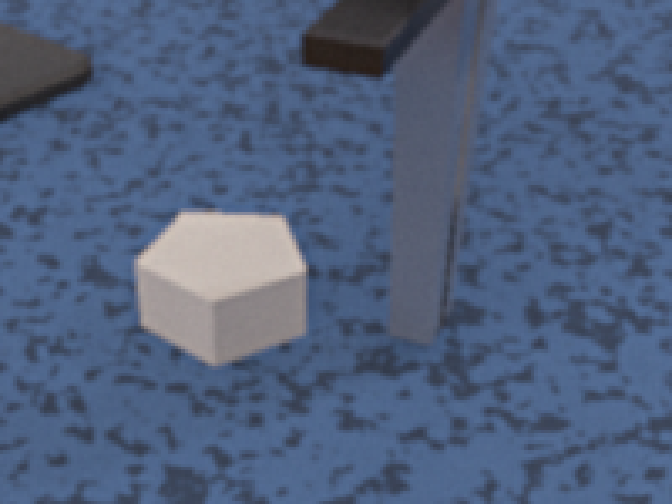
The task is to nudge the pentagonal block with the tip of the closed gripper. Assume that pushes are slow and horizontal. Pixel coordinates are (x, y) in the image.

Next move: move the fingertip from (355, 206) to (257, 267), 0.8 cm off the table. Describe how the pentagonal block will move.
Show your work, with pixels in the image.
In the image, it goes mostly left.
The center of mass is at (225, 283).
The push's line passes through the center of mass.
Pushing left, through the center of mass, slides it with almost no turn.
Answer: It slides along with almost no turn.
